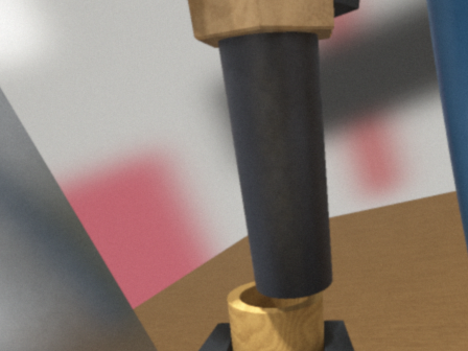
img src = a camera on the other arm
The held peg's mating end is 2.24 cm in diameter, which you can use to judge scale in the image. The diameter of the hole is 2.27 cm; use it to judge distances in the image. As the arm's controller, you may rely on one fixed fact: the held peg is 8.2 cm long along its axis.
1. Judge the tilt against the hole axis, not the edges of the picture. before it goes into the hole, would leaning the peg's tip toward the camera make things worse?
no
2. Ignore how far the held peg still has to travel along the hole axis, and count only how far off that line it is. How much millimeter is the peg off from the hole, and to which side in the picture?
5.9 mm to the right
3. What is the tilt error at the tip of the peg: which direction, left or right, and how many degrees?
Right, 3.2°
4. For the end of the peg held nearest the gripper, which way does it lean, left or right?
left
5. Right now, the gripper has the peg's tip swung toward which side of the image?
Right
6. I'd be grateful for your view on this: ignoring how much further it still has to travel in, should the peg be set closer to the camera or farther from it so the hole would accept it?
farther
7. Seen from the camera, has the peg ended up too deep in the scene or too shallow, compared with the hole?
Too shallow
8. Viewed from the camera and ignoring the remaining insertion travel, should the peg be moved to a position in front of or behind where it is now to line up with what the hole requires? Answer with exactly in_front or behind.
behind
